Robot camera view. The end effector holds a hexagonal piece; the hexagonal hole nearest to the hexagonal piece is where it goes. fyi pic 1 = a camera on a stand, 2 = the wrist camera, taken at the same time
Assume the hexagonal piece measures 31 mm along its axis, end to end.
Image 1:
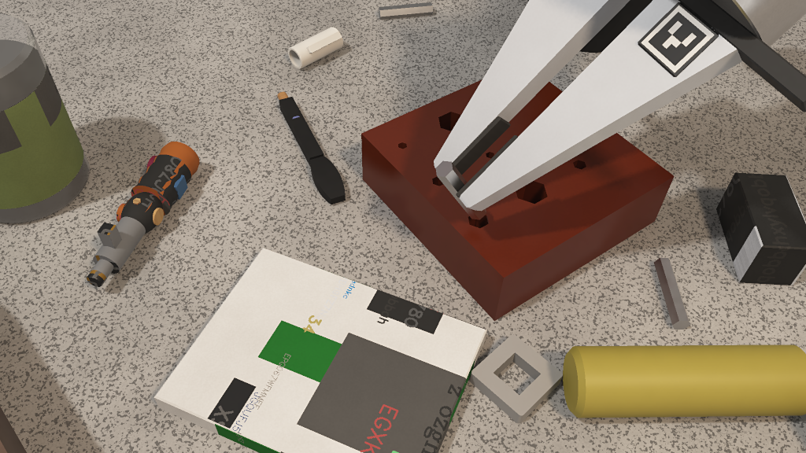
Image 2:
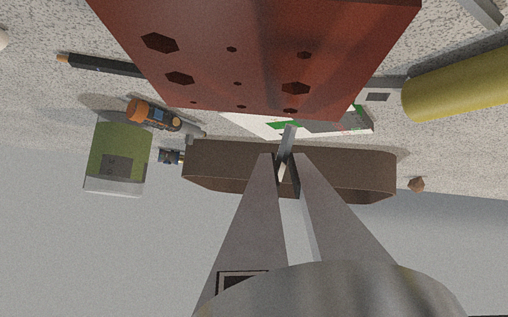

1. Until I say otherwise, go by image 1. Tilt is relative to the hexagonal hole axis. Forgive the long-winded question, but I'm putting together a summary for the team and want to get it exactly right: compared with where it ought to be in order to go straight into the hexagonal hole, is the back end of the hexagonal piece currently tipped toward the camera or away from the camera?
Toward

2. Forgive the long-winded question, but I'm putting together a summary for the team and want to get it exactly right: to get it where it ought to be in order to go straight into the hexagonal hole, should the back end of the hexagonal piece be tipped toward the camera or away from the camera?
Away

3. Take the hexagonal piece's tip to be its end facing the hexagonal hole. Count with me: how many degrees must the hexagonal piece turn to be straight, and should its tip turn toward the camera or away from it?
14 degrees, toward the camera.

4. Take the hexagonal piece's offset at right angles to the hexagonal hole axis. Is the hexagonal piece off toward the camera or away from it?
toward

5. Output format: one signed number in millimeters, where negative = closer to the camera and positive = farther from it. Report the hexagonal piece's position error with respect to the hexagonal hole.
-2.4

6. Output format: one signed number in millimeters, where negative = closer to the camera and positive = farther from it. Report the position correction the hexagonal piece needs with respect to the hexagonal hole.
2.4

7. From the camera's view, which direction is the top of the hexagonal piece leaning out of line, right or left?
Left

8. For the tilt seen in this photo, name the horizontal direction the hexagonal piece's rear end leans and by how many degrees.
Left, 27°

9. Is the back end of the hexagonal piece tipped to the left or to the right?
left
